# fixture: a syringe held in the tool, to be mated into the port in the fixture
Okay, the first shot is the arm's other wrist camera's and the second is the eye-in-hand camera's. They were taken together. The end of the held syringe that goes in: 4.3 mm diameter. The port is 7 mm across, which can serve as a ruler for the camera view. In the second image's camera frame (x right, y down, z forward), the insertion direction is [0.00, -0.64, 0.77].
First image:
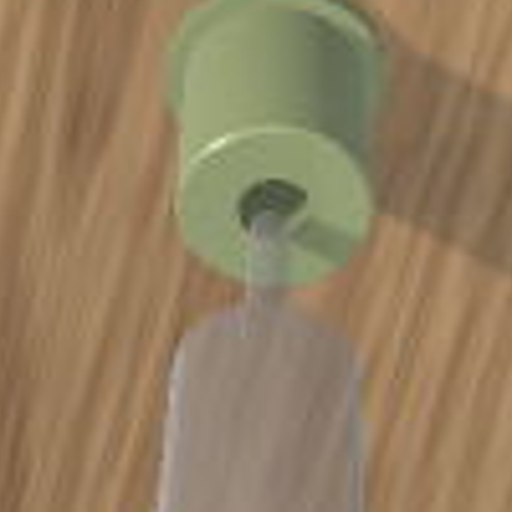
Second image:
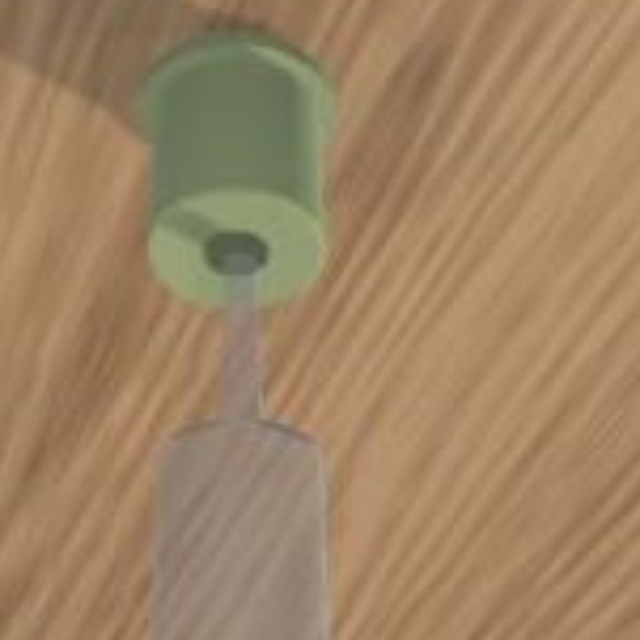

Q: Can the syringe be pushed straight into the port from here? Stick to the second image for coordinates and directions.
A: No. Tilt the syringe's rear end 7° toward the viewer, pivoting on its tip. Then push it straight in.
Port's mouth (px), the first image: (274, 210)
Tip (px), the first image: (270, 227)
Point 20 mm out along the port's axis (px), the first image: (273, 370)
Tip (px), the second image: (239, 262)
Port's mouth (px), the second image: (235, 253)
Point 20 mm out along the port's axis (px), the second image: (234, 418)
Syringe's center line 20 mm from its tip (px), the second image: (239, 444)
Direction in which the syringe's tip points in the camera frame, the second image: [0.00, -0.72, 0.69]
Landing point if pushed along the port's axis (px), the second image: (239, 250)
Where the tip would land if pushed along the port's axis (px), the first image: (270, 215)
